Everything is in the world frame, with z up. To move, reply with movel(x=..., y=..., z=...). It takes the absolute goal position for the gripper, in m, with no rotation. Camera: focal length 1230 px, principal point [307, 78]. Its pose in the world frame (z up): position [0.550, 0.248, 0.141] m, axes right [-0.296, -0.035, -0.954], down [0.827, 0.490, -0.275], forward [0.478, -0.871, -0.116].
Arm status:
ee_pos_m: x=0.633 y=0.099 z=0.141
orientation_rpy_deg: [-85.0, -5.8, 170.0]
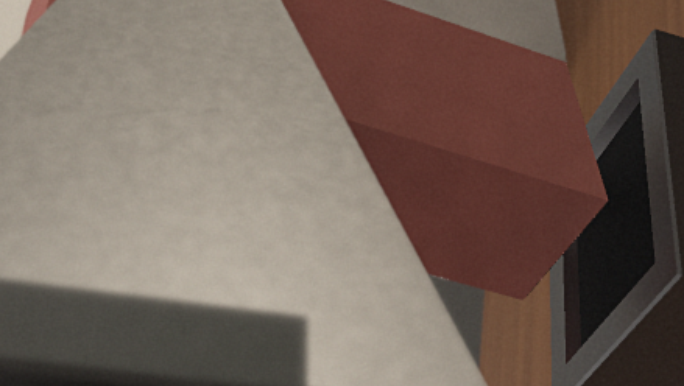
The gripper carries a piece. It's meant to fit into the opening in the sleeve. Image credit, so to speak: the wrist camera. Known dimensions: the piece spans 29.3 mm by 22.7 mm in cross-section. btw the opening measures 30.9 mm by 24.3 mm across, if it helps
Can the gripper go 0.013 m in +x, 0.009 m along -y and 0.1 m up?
movel(x=0.646, y=0.090, z=0.241)

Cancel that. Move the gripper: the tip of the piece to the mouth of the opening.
movel(x=0.635, y=0.103, z=0.132)
